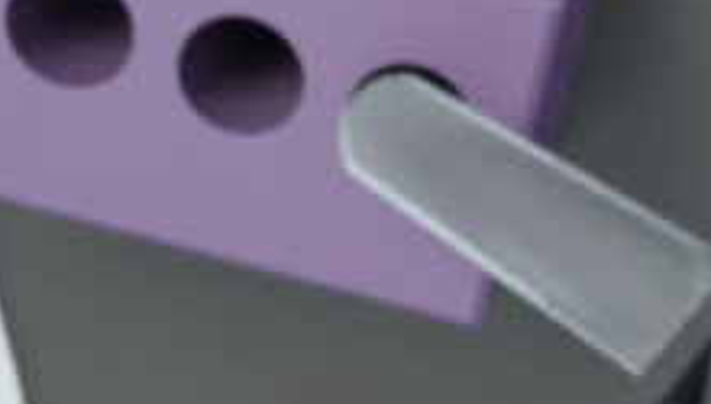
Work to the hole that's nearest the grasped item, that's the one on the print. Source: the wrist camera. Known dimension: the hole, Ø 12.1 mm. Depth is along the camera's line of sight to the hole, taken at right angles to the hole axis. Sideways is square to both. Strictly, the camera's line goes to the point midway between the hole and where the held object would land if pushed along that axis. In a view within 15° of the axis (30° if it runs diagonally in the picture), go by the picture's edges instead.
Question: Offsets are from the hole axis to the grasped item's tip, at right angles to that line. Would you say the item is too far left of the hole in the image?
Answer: Yes
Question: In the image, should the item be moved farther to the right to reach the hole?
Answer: Yes
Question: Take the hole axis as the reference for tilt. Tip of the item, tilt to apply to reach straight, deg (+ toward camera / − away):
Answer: 21.5°
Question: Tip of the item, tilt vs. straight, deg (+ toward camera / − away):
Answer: -21.5°
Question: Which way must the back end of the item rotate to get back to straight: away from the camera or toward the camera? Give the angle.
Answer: Away from the camera, 21.5°
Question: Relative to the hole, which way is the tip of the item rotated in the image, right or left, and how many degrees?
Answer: Left, 26.7 degrees
